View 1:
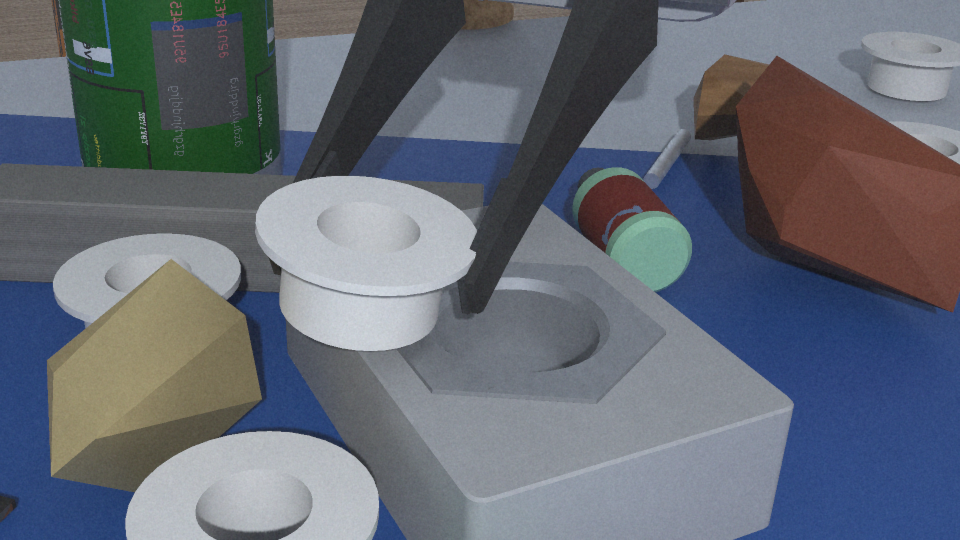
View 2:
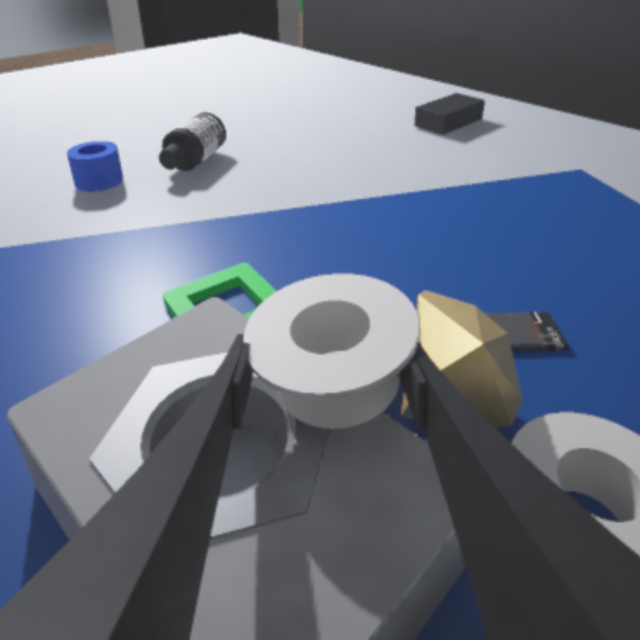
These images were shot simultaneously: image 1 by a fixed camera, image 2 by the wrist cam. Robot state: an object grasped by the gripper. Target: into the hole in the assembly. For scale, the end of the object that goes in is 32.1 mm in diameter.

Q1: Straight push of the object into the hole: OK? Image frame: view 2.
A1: No. Swing the object's top 7 deg to the right, pivoting on its leading end. Move the object 31 mm to the left and 10 mm toward the viewer. Then push it straight in.
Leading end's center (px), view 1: [359, 304]
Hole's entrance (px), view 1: [517, 321]
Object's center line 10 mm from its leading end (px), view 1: [364, 262]
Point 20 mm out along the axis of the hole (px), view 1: [523, 234]
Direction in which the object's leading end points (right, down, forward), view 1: [-0.16, 0.85, 0.50]
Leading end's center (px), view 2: [338, 378]
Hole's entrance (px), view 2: [219, 429]
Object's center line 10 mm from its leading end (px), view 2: [333, 350]
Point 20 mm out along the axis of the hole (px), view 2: [211, 369]
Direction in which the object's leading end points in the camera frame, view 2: [0.14, 0.86, 0.50]
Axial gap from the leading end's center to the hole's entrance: 4 mm
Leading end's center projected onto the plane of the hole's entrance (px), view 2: [337, 389]
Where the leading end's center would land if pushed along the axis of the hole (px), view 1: [359, 322]
